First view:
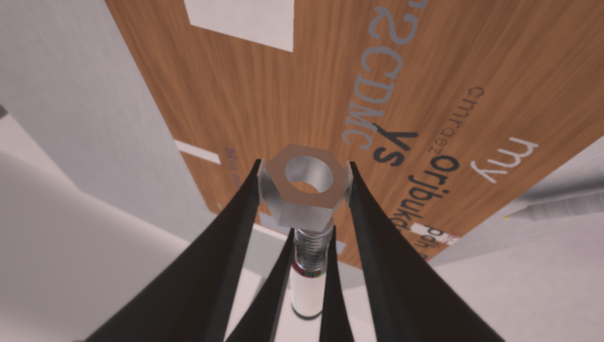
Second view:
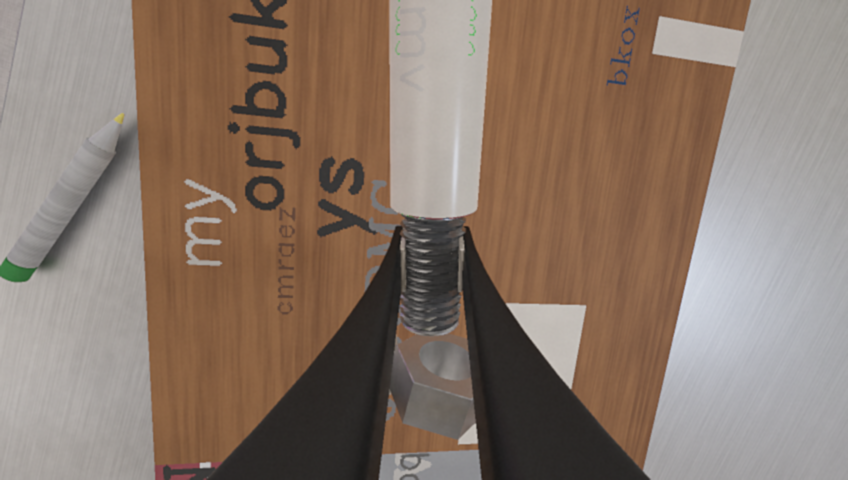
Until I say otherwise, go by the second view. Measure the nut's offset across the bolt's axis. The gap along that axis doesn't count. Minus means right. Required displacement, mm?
6.6 mm
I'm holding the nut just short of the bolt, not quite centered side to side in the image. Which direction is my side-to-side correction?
Leftward.
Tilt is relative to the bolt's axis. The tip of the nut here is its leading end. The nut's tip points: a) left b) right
b
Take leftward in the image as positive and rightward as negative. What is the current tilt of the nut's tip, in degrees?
-11°
